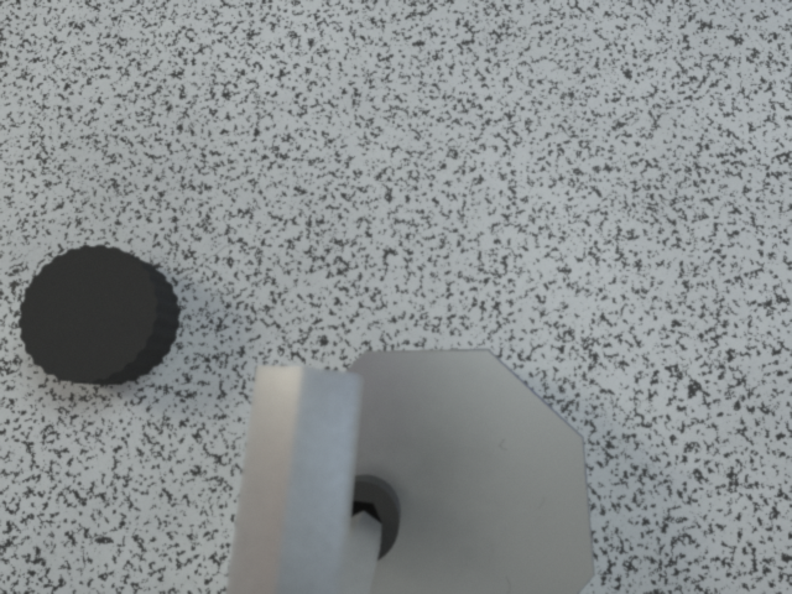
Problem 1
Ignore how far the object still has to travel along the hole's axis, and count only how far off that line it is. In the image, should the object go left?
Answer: Yes
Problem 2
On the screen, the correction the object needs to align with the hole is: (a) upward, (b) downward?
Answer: (a) upward
